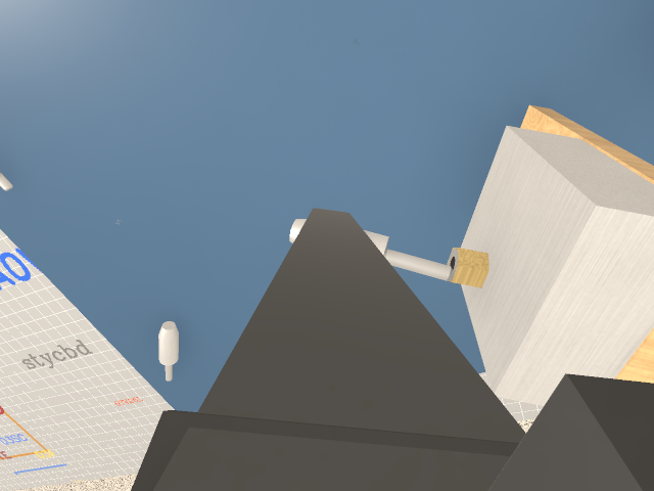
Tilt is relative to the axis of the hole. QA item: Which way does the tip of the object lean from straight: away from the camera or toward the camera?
The tip leans 8° toward the camera.
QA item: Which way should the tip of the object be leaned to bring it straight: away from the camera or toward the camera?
The tip should be leaned 8° away from the camera.
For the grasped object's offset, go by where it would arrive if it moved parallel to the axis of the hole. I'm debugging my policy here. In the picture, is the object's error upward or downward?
Downward
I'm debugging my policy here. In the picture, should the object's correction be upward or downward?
Upward
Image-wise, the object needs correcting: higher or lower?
Higher
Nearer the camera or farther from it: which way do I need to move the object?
Farther from it.
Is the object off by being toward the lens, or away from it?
Toward the lens, 1.6 mm.
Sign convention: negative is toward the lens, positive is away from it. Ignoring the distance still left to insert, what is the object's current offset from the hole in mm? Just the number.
-1.6
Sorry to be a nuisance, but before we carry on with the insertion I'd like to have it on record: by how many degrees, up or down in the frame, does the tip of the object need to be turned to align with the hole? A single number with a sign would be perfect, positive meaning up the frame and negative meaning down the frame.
+5°
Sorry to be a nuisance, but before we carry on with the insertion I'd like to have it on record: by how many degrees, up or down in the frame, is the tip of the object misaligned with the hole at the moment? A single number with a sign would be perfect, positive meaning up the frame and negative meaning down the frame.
-5°
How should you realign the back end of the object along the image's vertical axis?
Tilt it down
